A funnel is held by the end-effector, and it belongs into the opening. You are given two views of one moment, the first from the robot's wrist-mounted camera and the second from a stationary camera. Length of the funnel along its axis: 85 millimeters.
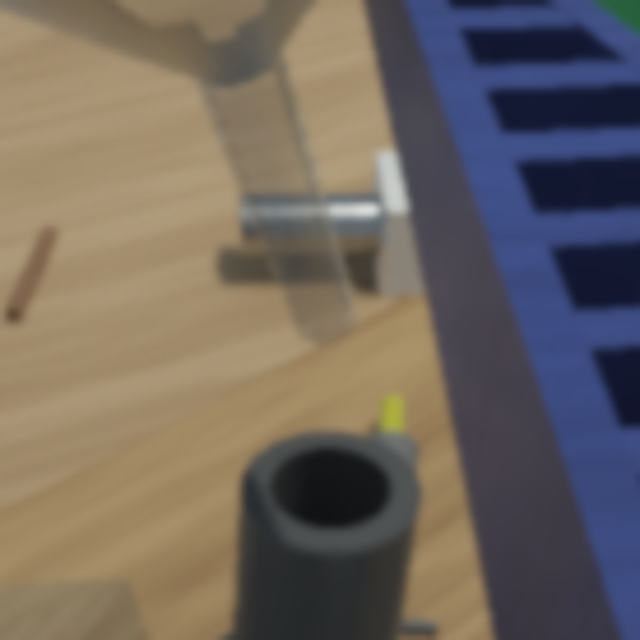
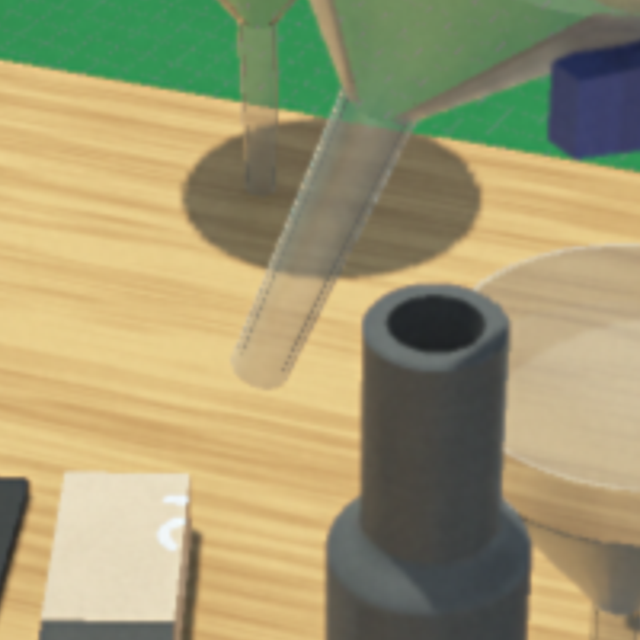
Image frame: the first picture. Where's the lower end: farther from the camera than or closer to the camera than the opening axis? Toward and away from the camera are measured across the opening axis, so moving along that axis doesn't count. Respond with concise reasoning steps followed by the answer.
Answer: The first picture: lower end at [326, 319], opening at [330, 487]
The second picture: lower end at [259, 368], opening at [436, 323]
Let g be the gap along the axis, d the offset away from the first picture's camera, and s the offset to the right in the first picture
s ≈ -1.9 mm
In the first picture it looks 18.3 mm out along the axis: 0.71 g + 0.71 d + 0.01 s = 18.3
In the second picture it looks -5.6 mm out along the axis: 0.81 g - 0.28 d + 0.52 s = -5.6
Solving: g = 2.4 mm, d = 23.4 mm
Final answer: farther
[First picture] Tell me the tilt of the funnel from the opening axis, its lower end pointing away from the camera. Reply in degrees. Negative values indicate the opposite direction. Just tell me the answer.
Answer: 15
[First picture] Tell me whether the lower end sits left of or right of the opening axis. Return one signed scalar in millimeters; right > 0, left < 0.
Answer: -1.9
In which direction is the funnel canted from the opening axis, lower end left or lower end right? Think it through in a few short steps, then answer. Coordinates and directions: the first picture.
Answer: Lower end at [326, 319]
30 mm back along its center line: [262, 134]
If it were straight, that would be at [342, 82]
The difference has a component of 74.3 px left
At about 10.44 px/mm, that's 74.3 / 10.44 = 7.1 mm
Its rear end leans asin(7.1 / 30) = 14° that way, so its lower end points right
Final answer: right
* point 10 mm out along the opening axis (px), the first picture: [337, 413]
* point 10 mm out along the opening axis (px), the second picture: [438, 253]
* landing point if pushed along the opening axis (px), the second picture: [259, 385]
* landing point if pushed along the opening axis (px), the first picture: [324, 336]
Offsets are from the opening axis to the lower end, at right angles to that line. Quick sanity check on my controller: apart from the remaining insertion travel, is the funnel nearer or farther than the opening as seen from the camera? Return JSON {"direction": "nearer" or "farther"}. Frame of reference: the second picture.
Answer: {"direction": "nearer"}
